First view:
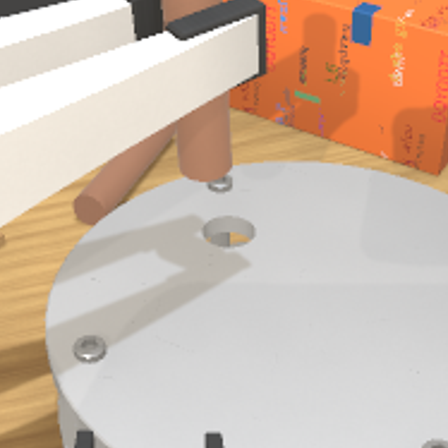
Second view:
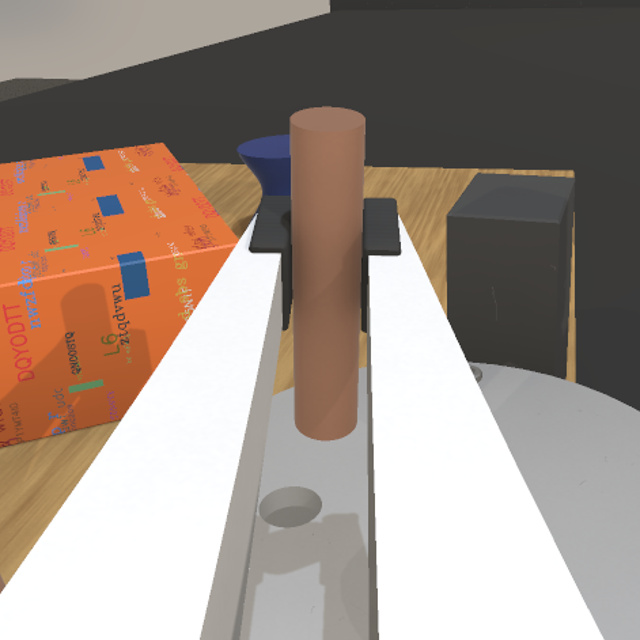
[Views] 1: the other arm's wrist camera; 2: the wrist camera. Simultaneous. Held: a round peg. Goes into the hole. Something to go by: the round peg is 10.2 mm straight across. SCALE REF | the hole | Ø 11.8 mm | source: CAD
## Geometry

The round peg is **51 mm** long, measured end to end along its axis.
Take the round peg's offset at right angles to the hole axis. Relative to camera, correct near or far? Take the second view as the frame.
Far
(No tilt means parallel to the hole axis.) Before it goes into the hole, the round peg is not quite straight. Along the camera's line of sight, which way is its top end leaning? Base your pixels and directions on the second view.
Toward the camera
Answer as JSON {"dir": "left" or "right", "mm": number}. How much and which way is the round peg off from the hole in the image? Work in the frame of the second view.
{"dir": "right", "mm": 7}
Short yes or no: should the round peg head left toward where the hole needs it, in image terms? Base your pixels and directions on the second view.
Yes
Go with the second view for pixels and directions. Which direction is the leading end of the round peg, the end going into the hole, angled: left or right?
left
